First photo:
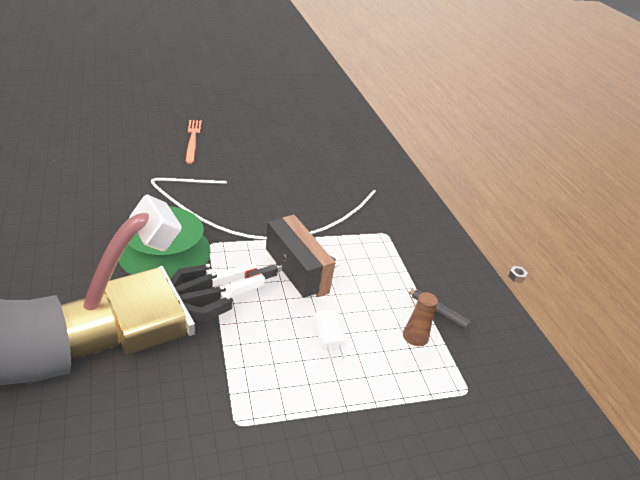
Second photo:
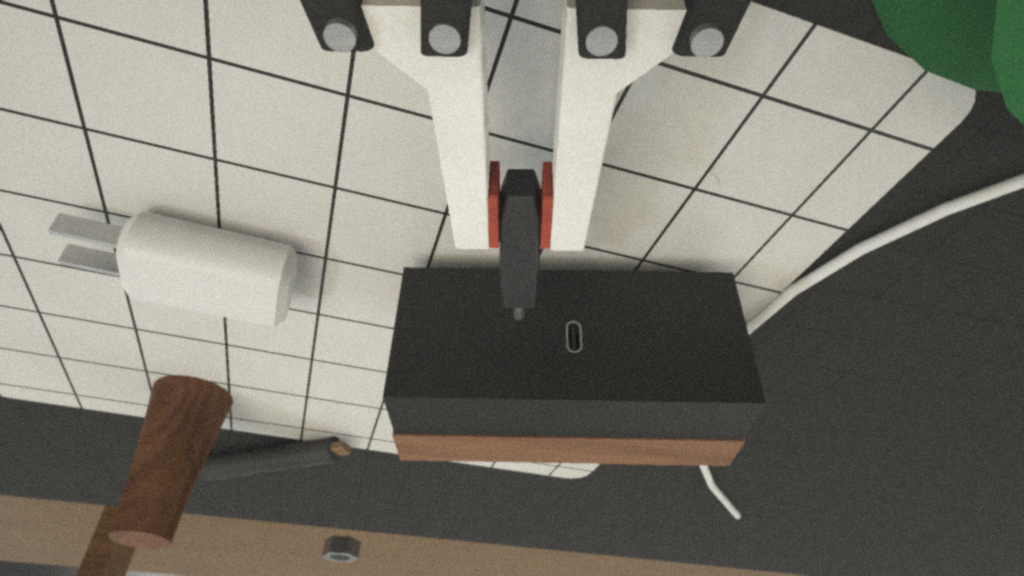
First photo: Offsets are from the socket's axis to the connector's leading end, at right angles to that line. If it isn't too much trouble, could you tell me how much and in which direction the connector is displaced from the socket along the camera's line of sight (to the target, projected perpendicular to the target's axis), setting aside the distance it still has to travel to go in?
9.8 mm toward the camera

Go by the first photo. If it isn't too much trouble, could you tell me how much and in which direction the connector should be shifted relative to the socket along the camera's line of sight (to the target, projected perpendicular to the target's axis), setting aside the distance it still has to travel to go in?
9.8 mm away from the camera

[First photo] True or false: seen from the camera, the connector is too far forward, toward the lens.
True

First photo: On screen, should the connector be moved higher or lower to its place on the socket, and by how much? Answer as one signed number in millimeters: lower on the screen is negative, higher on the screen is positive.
+10.7 mm
